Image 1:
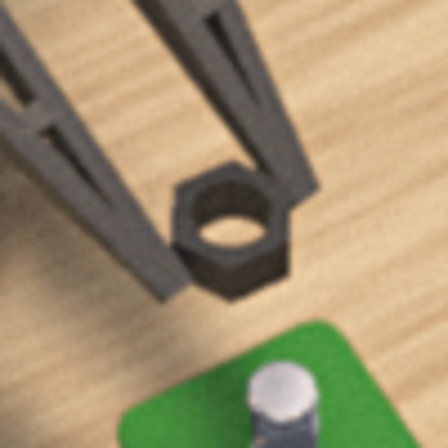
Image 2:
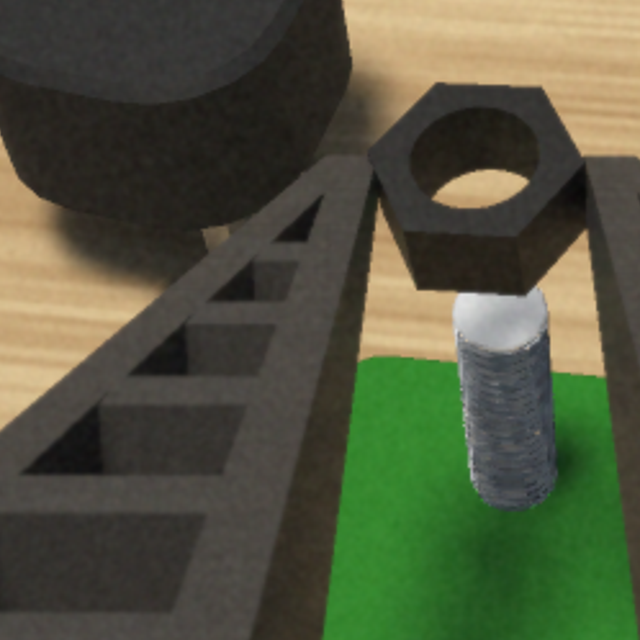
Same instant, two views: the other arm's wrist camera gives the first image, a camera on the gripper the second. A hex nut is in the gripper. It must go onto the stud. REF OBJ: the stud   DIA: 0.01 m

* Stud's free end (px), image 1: (281, 389)
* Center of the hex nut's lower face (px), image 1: (233, 251)
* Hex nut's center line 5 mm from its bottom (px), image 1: (232, 228)
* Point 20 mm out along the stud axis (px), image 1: (275, 314)
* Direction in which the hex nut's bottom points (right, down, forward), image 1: [-0.05, 0.46, 0.88]
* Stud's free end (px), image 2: (499, 309)
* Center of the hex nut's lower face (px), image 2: (485, 218)
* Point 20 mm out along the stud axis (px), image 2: (488, 181)
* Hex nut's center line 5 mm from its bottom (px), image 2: (479, 182)
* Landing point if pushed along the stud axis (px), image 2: (500, 384)
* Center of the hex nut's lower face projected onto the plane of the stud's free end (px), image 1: (244, 350)

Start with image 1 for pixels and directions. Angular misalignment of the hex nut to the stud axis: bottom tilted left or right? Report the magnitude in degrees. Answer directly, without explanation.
Left, 2°

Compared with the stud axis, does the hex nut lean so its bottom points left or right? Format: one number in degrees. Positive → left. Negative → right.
+2

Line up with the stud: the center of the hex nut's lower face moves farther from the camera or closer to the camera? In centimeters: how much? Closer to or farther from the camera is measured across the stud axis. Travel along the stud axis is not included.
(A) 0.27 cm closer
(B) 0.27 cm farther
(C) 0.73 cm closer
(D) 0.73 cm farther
C

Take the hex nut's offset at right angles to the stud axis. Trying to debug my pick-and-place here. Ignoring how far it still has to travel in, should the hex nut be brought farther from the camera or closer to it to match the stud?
Closer

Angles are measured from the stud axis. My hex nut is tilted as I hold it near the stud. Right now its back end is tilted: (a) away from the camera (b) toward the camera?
a

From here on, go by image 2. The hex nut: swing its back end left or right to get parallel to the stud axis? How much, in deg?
Right, 3°

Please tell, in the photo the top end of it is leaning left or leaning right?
left

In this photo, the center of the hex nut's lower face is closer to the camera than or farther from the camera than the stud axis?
Closer

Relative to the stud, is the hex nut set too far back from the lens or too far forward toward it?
Too far forward toward the lens, 8.8 mm.
